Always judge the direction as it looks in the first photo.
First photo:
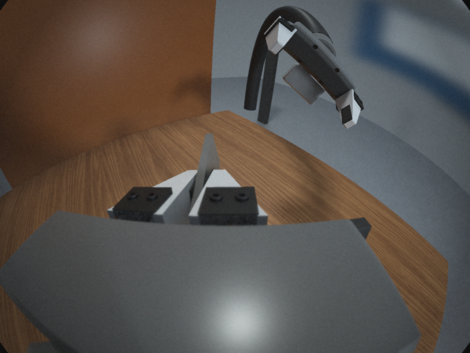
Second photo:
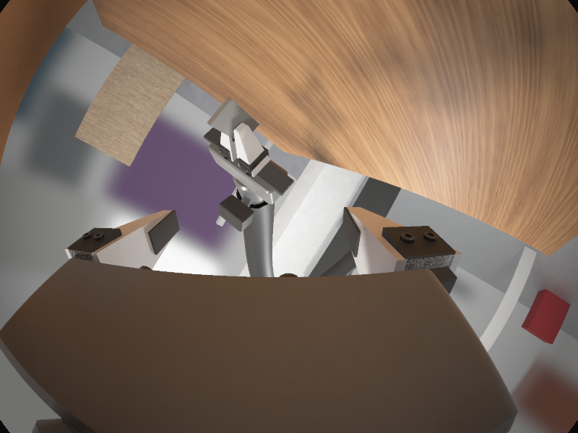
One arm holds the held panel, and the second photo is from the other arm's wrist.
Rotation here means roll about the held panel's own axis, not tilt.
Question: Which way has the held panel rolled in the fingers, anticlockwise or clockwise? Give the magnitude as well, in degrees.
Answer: 6.9° anticlockwise
